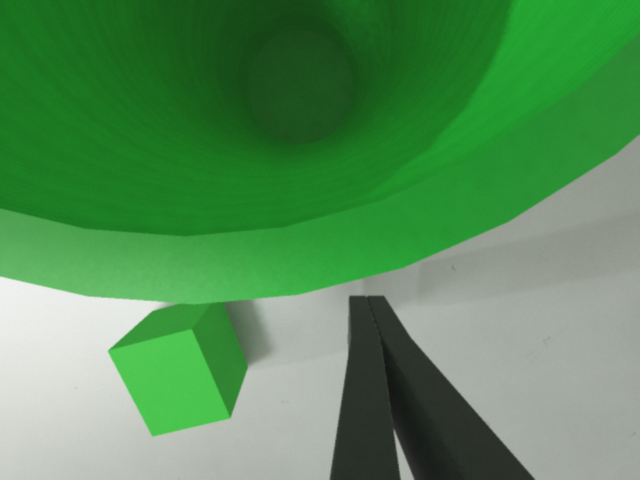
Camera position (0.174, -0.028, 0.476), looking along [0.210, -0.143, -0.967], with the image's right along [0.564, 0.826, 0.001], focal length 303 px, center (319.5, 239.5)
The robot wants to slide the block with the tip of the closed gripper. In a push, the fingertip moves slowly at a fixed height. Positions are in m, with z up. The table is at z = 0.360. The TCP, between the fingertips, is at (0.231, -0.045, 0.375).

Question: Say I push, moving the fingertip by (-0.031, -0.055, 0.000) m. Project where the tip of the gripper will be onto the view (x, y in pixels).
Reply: (197, 330)

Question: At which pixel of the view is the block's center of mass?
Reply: (187, 360)

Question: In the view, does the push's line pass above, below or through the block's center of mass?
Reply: Above it

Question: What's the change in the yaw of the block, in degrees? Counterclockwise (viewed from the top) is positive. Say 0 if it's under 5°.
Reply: 19
